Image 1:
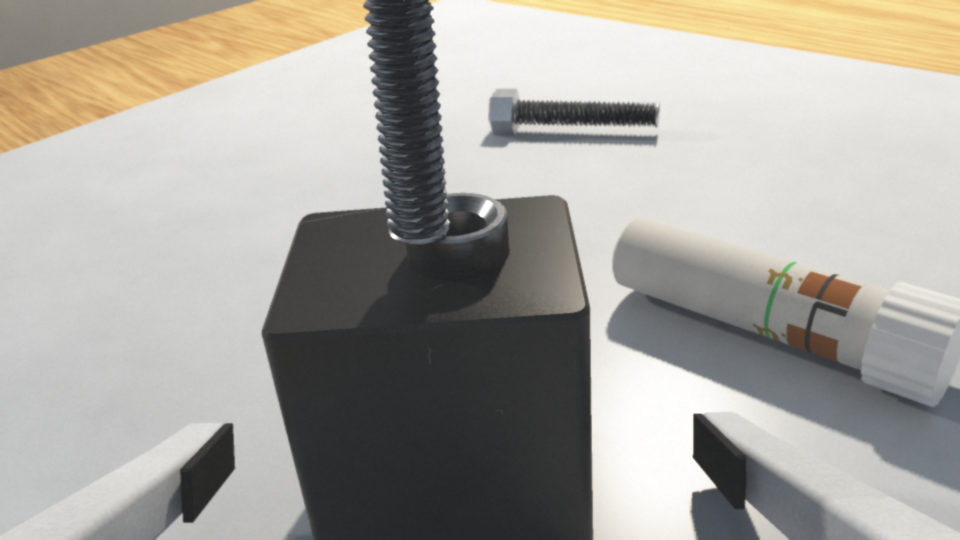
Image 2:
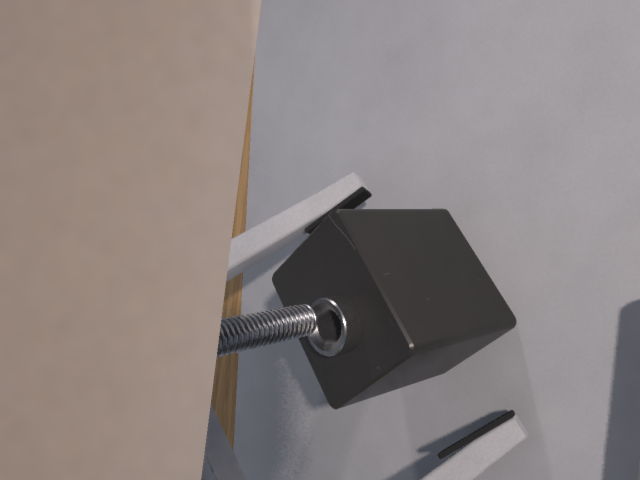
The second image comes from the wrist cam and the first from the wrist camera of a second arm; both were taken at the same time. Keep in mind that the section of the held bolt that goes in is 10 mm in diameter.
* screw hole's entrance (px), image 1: (454, 215)
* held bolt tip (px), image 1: (419, 231)
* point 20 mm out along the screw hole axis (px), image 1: (442, 99)
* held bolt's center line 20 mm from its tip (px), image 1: (408, 112)
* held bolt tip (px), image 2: (306, 319)
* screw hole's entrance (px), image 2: (324, 327)
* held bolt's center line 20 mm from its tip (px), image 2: (255, 330)
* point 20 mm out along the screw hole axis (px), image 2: (272, 337)
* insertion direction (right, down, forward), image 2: [0.72, -0.04, 0.70]
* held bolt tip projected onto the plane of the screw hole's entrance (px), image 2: (307, 319)
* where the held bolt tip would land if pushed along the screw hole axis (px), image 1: (419, 232)
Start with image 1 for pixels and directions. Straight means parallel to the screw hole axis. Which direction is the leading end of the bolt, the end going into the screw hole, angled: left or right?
left
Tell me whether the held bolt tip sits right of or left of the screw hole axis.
left
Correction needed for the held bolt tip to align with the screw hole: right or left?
right
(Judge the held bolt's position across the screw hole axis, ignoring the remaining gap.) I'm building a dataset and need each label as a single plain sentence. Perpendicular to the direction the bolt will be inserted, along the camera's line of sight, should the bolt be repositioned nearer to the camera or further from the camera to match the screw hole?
It should be repositioned further from the camera.
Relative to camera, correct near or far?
Far
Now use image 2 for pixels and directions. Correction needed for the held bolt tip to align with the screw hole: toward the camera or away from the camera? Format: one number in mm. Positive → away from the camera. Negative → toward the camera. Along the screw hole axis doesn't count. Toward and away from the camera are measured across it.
-7
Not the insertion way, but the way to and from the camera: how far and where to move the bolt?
7 mm closer to the camera
